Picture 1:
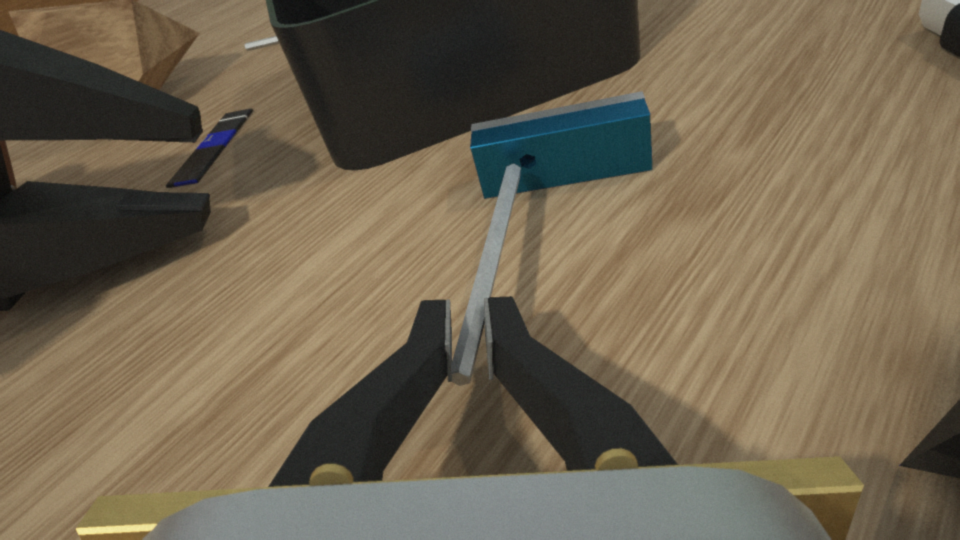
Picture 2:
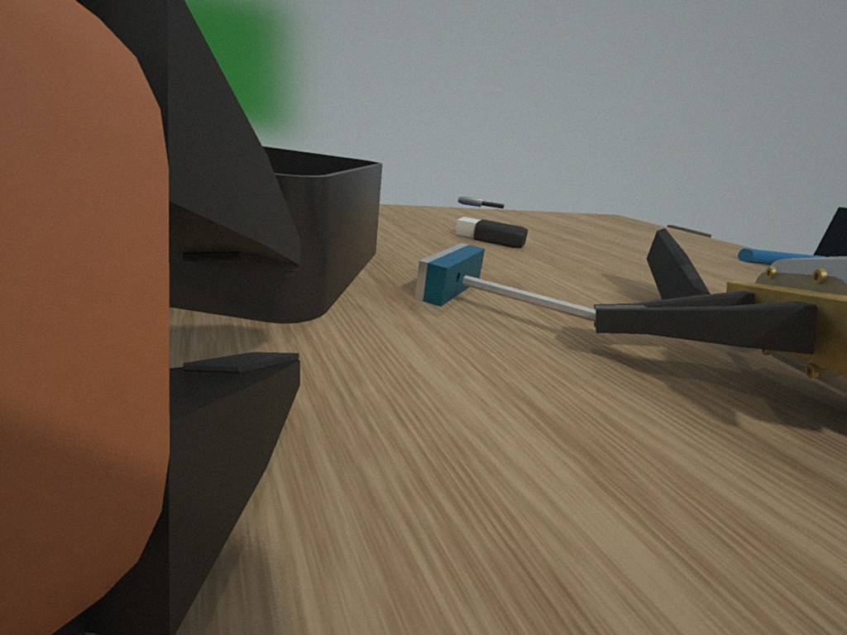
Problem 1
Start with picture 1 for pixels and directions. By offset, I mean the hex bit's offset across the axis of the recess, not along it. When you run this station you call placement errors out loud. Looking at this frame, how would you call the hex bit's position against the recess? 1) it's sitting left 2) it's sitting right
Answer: 1

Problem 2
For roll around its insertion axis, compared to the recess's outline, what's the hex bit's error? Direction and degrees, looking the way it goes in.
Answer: Clockwise 12°

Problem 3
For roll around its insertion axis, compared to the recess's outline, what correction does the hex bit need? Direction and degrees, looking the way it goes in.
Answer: Counterclockwise 12°

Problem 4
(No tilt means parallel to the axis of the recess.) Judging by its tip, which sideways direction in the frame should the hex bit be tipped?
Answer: Left

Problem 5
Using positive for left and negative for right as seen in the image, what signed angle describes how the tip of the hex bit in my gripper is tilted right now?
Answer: -8°
